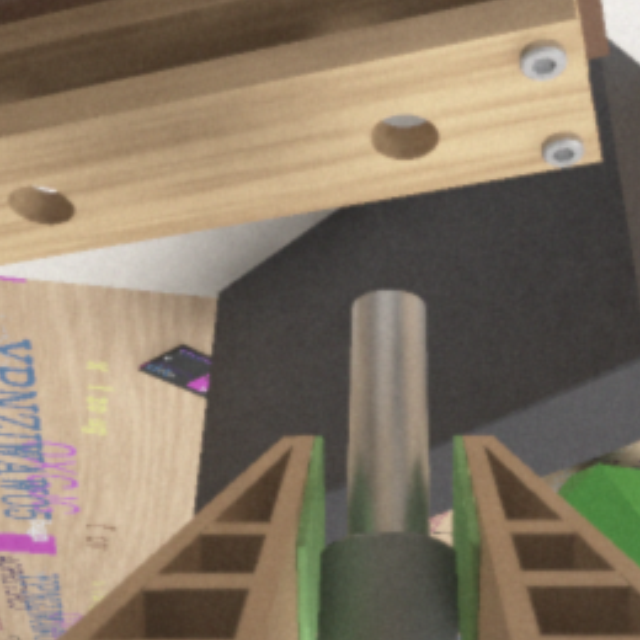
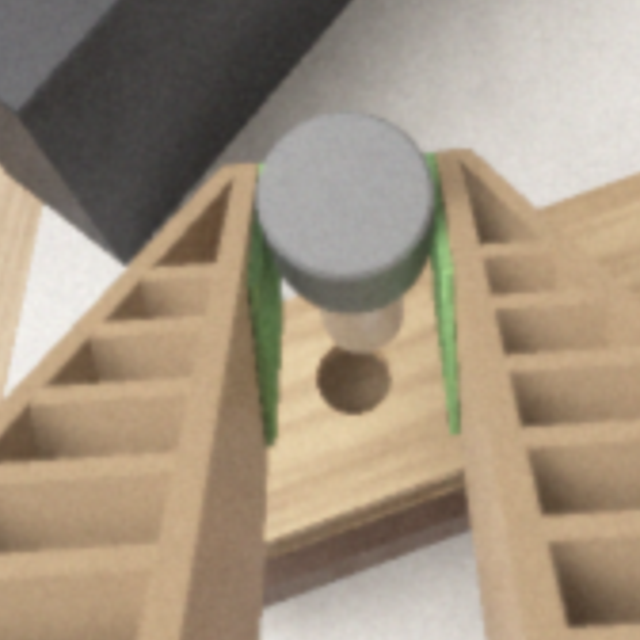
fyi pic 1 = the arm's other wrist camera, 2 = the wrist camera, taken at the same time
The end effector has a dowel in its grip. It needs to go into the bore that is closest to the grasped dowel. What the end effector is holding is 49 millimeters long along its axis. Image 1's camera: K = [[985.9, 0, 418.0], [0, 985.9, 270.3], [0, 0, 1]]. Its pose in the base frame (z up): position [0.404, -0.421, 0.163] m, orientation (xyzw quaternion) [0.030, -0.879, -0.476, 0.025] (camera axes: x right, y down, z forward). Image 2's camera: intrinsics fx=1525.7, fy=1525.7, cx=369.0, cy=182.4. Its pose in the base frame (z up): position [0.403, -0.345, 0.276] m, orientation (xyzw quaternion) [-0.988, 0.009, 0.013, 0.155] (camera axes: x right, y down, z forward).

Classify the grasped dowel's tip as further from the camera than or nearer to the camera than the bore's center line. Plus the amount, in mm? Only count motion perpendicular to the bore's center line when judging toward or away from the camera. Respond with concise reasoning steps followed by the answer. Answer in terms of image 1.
Tip at x=389, y=309, bore at x=404, y=137
Gap along the axis ≈ 29.1 mm
Pushed straight in, it lands at x=389, y=148
Its miss has a component of 10.7 px further from the camera
Scale that way ≈ 4.22 px/mm
Offset = 10.7 / 4.22 = 2.5 mm
Answer: 2.5 mm further
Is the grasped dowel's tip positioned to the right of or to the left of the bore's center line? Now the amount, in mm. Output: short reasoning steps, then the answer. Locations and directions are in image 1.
Tip at x=389, y=309, bore at x=404, y=137
Gap along the axis ≈ 29.1 mm
Pushed straight in, it lands at x=389, y=148
Its miss has a component of 15.5 px to the left
Scale that way ≈ 6.46 px/mm
Offset = 15.5 / 6.46 = 2.4 mm
Answer: 2.4 mm left
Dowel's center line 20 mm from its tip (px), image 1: x=388, y=442
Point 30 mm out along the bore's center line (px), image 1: x=406, y=305
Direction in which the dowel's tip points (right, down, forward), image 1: [-0.01, -0.84, 0.55]
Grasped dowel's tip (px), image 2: x=362, y=312
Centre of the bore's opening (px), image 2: x=353, y=377
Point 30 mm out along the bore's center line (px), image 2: x=344, y=332
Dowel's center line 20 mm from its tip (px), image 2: x=356, y=271
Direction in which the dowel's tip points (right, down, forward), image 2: [0.03, 0.31, 0.95]
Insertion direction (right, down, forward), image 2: [0.03, 0.31, 0.95]
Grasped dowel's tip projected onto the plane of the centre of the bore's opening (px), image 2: x=369, y=358
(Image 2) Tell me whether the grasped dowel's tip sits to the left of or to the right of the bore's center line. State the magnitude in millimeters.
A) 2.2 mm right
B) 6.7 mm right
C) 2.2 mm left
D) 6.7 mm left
A
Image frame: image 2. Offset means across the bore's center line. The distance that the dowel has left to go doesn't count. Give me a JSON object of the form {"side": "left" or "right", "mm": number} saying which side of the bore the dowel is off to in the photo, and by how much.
{"side": "right", "mm": 2.2}
